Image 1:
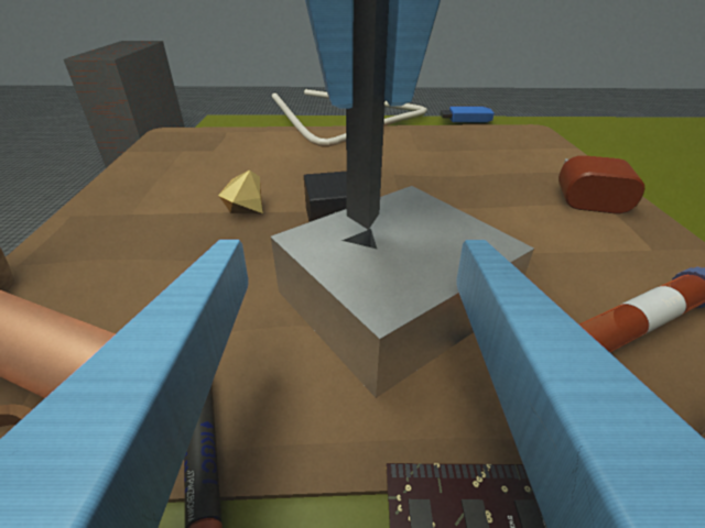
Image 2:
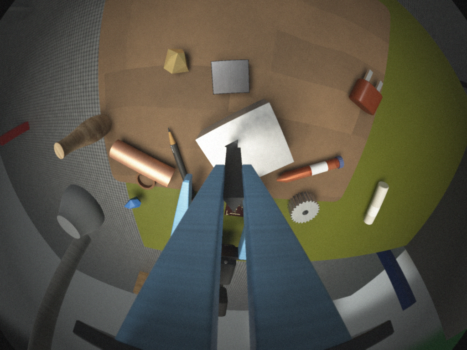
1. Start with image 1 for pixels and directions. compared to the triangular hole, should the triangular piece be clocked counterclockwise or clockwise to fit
counterclockwise
